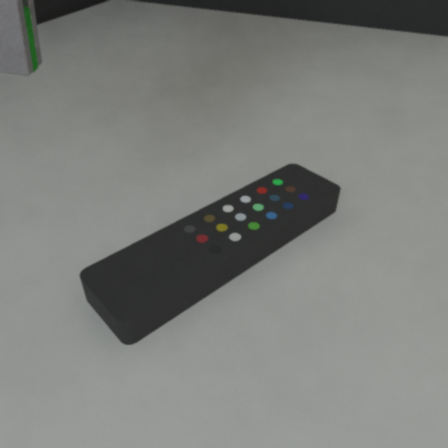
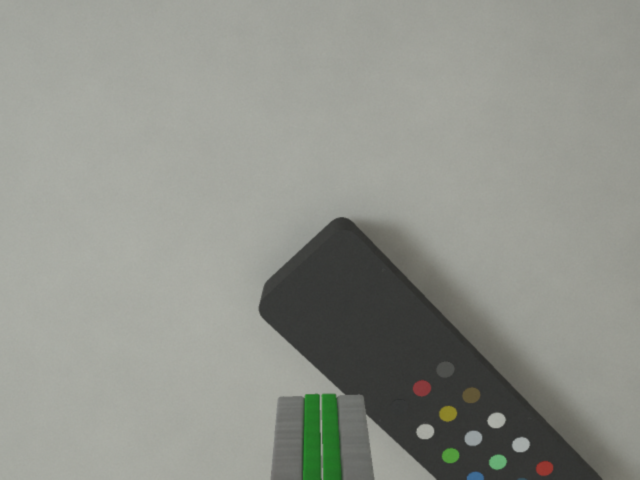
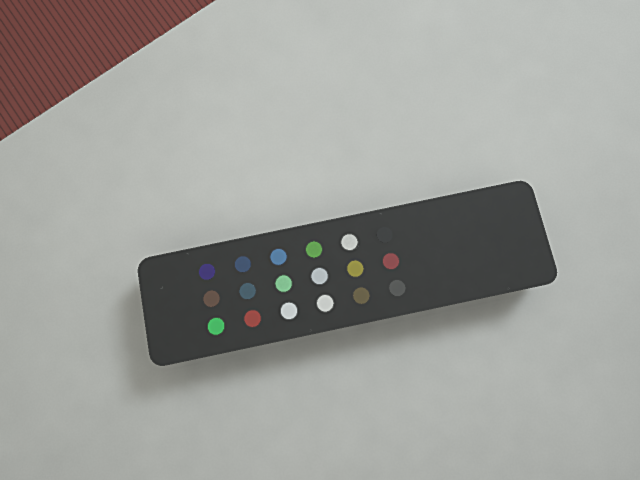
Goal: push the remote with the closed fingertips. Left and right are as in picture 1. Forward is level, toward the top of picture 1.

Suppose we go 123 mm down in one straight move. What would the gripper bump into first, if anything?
The remote
